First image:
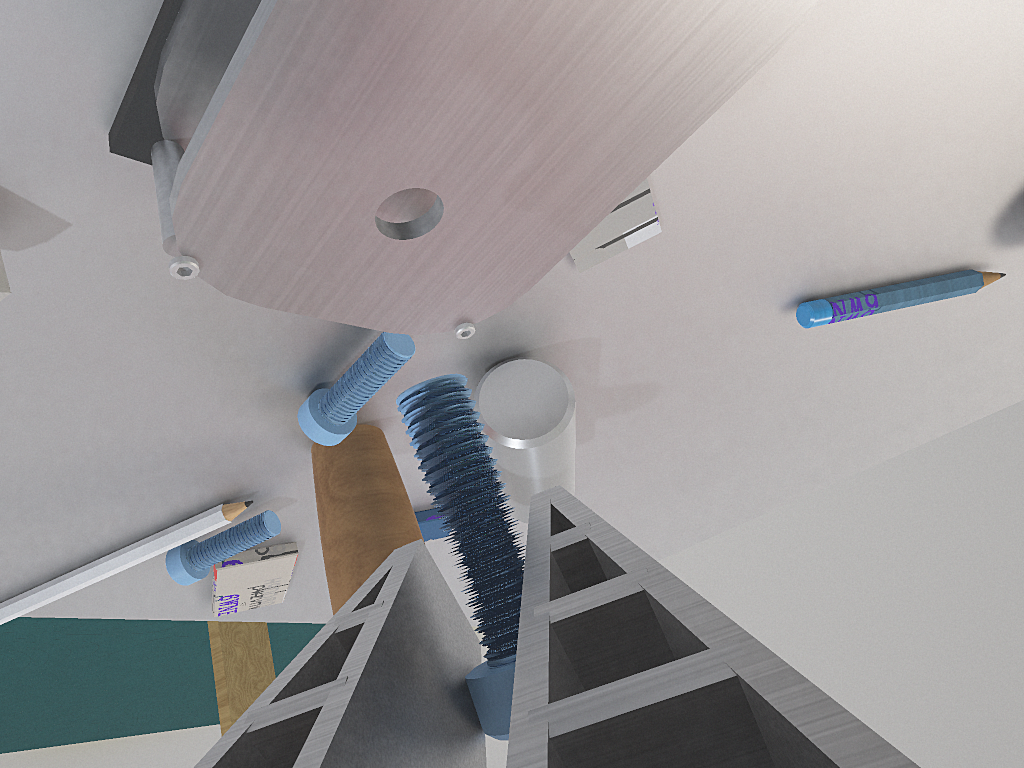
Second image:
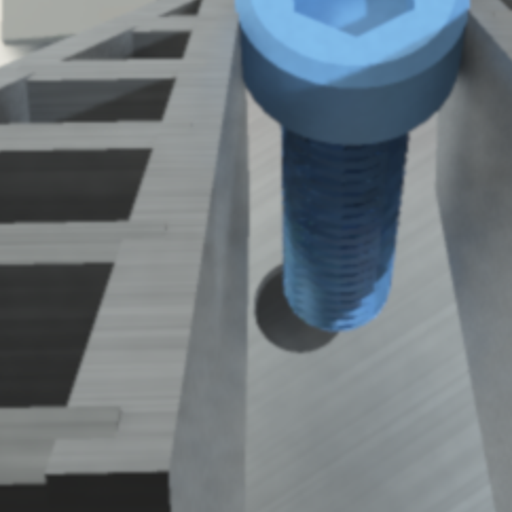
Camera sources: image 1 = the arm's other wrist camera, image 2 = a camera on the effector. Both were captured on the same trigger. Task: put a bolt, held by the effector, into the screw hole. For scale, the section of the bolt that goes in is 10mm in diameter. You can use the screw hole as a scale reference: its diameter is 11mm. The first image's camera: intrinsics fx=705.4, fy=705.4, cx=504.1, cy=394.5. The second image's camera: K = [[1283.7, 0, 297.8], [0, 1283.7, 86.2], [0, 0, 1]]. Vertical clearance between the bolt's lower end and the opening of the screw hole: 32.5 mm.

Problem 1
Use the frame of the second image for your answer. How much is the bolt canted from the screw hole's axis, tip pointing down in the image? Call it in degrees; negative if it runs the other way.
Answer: +15.3
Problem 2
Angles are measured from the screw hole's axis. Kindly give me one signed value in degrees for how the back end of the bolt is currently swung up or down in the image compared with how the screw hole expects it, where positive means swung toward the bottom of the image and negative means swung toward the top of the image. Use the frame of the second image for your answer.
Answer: -15.3°
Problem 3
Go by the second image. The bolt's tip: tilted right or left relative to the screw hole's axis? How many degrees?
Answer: Left, 1.3°
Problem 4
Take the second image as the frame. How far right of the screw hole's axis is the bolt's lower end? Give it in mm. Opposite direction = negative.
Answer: +4.0
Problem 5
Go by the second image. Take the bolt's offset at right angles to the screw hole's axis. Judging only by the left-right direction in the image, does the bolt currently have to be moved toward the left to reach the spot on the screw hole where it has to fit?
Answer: Yes
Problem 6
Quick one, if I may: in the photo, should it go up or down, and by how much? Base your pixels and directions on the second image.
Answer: Up, 4.6 mm
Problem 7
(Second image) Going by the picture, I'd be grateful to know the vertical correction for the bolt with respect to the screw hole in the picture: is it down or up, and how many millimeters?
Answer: Up, 4.6 mm
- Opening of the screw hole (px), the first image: [409, 215]
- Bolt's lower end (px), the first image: [430, 388]
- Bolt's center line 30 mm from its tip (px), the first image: [512, 614]
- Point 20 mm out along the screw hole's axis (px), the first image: [444, 316]
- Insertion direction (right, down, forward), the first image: [-0.31, -0.84, 0.45]
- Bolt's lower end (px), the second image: [336, 284]
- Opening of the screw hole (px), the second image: [300, 305]
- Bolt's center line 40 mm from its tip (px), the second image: [351, 3]
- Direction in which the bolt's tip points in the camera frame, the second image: [0.00, 0.59, 0.81]
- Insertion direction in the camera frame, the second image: [0.02, 0.36, 0.93]
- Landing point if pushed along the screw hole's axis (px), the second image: [335, 345]
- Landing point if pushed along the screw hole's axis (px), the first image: [373, 208]
